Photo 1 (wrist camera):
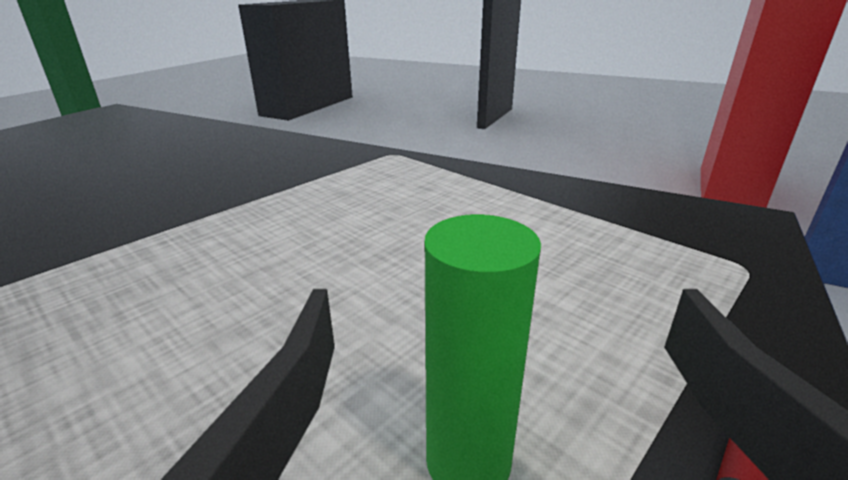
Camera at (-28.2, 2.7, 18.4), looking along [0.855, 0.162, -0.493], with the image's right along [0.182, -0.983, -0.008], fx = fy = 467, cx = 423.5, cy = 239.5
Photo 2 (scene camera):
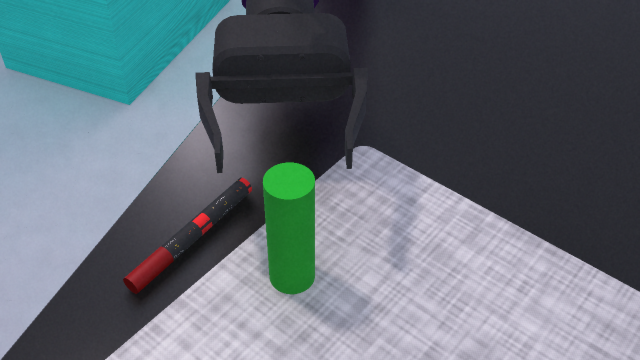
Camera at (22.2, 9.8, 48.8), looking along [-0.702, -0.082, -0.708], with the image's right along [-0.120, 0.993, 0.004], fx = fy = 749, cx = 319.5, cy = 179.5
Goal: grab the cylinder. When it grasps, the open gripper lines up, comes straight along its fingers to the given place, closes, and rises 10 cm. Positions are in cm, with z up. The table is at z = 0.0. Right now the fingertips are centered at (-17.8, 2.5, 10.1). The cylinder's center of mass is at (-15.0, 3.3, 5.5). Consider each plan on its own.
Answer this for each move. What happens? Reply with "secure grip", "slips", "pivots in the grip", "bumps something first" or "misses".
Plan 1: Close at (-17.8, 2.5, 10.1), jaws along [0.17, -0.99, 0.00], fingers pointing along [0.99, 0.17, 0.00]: misses
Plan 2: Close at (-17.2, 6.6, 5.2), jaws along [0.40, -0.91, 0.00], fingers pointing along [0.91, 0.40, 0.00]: bumps something first
